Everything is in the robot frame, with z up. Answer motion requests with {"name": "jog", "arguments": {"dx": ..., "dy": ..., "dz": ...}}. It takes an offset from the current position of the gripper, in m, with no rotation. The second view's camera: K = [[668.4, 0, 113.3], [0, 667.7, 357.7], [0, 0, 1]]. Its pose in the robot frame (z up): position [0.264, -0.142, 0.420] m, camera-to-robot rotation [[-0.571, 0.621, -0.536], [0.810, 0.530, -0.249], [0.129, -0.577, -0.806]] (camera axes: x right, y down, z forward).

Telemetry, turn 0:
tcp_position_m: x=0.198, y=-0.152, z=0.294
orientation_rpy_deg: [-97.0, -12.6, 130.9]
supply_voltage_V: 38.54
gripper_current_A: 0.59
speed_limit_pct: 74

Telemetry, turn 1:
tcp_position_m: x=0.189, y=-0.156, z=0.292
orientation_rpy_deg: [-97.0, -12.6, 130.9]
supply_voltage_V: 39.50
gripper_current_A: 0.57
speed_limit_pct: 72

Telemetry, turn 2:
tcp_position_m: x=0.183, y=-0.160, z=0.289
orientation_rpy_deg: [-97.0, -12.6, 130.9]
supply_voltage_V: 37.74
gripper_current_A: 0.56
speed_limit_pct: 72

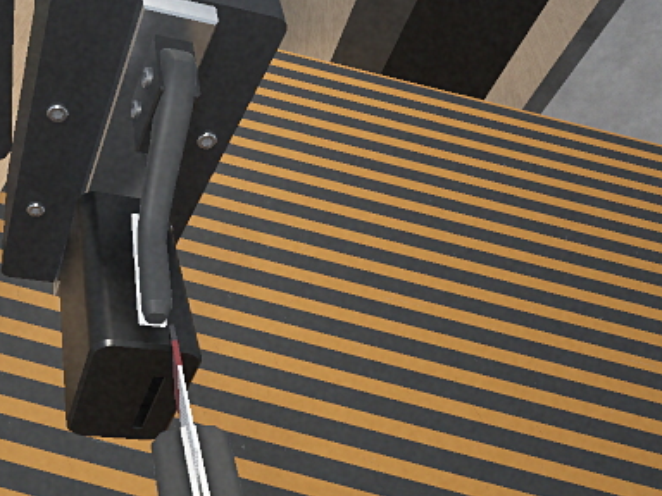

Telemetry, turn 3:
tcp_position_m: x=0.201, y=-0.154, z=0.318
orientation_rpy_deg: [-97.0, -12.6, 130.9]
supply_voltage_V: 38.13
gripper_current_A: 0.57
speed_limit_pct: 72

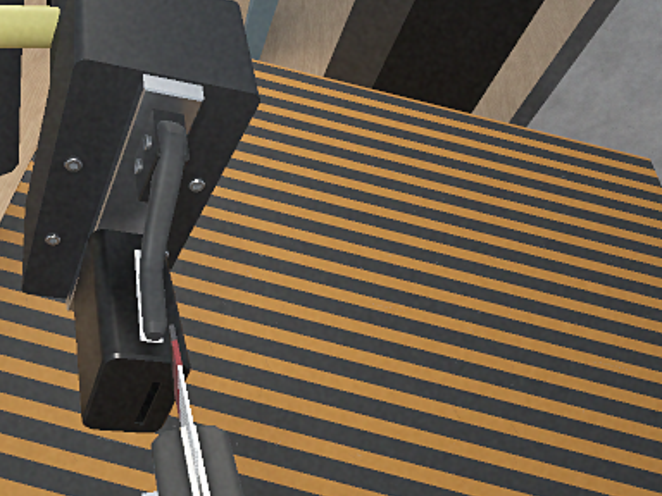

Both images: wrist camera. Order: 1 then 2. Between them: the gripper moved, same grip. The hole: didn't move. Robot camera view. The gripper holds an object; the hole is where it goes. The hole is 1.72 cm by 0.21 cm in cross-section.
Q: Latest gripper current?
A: 0.57 A

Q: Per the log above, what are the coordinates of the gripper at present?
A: x=0.201, y=-0.154, z=0.318
